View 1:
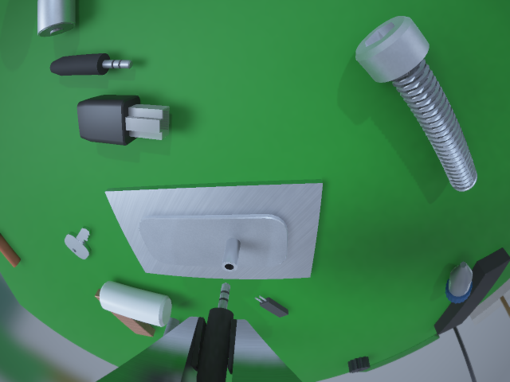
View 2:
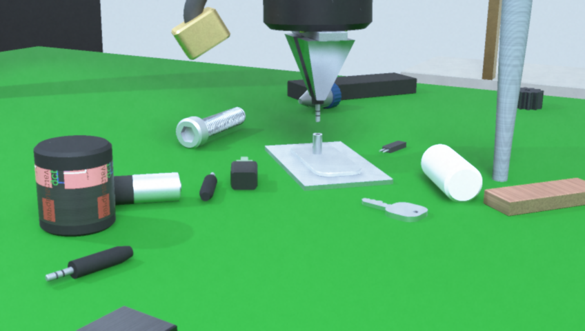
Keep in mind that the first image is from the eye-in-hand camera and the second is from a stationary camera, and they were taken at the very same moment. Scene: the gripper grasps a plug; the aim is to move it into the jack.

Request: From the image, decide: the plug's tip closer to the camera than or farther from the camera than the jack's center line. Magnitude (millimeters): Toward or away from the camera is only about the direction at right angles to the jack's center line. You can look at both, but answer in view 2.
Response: 0 mm
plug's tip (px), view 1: (226, 284)
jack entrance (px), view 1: (229, 266)
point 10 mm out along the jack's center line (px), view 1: (226, 285)
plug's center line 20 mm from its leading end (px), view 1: (219, 327)
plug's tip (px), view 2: (317, 121)
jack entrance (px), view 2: (317, 134)
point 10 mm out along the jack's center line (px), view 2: (318, 121)
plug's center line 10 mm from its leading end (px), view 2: (317, 108)
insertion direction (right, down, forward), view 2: [-0.02, 0.96, 0.28]
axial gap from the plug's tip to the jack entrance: 10 mm
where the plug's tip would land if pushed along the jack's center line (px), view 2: (317, 134)
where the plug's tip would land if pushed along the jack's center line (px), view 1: (229, 266)

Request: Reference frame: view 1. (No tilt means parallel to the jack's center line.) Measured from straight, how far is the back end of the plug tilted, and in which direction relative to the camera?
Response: 2°, toward the camera

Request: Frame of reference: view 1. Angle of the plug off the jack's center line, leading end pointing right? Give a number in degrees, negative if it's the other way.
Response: 0
